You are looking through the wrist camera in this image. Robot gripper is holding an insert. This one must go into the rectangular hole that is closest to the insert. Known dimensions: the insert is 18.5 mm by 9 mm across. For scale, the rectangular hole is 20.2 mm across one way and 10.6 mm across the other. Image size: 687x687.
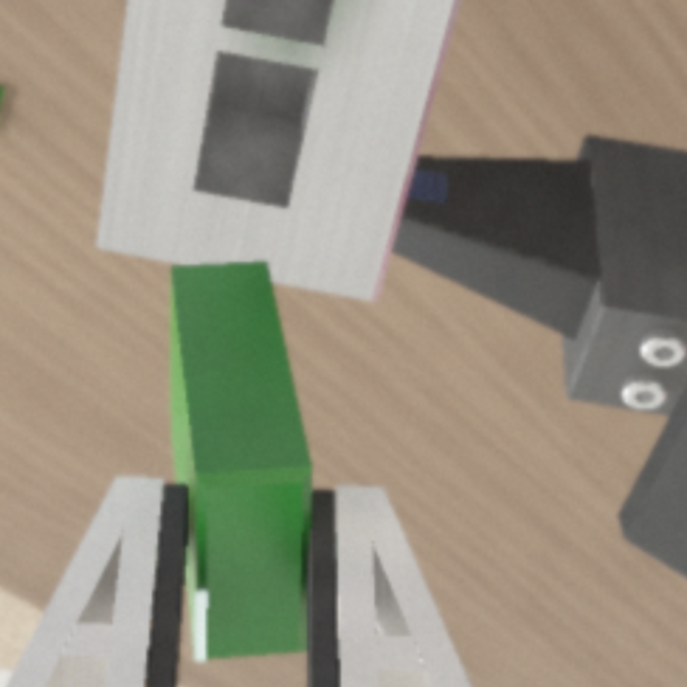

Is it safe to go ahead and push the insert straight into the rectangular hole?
Not yet. Swing the insert's rear end 11° left and 15° away from the camera, pivoting on its leading end. Roll it 8° clockwise, as seen from its rear end. Move the insert 3.5 mm towards the camera. Then guide it straight in.
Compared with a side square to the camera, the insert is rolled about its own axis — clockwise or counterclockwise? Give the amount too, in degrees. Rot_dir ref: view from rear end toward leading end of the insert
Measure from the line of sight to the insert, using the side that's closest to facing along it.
clockwise, 8°
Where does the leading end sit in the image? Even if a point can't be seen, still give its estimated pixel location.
[217, 342]
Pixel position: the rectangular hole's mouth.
[253, 132]
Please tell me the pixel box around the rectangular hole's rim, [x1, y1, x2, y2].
[192, 50, 319, 209]
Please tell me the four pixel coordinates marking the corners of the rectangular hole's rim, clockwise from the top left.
[216, 50], [319, 69], [288, 209], [192, 190]
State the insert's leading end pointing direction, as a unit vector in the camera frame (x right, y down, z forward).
[-0.11, -0.38, 0.92]
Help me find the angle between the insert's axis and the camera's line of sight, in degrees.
36°
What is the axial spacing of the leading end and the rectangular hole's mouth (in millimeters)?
25.6 mm
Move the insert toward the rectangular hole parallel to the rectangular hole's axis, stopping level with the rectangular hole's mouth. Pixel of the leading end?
[251, 156]
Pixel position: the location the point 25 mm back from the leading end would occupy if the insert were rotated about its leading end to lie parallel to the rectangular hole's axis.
[175, 577]
